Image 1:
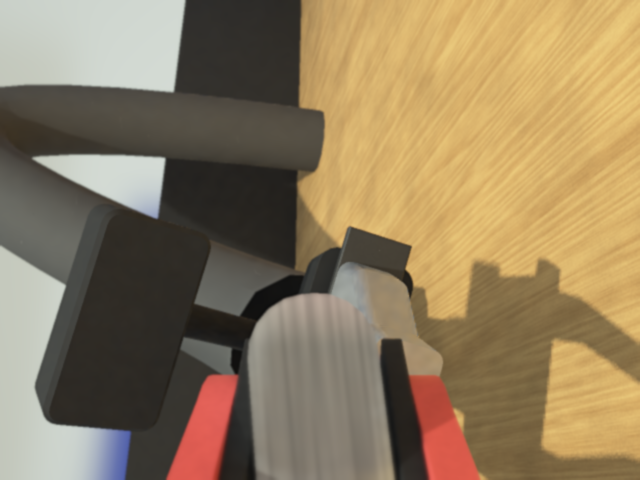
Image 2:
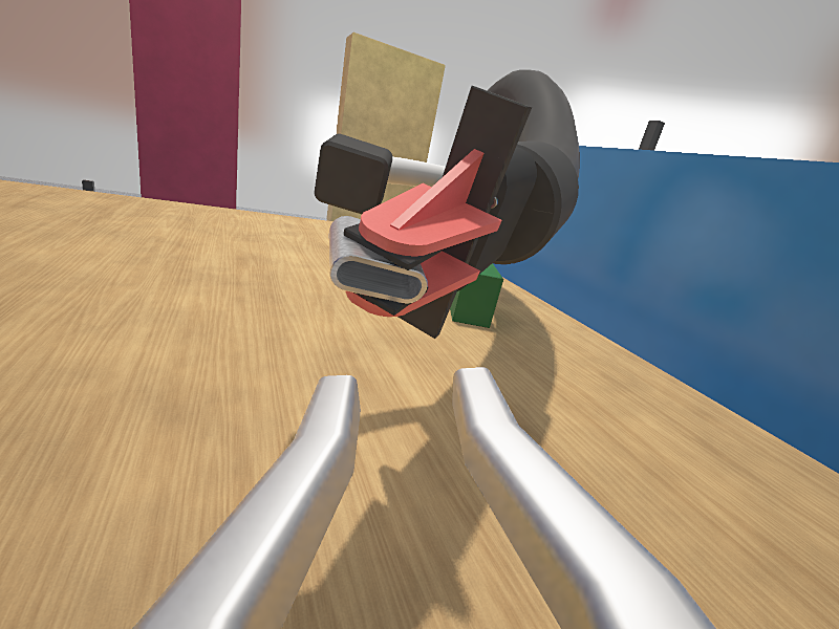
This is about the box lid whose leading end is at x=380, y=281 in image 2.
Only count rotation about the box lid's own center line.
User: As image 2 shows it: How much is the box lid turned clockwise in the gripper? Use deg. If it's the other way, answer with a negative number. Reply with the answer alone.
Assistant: +6
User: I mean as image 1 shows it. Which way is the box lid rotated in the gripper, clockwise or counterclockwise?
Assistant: counterclockwise
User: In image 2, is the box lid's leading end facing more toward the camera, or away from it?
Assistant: toward
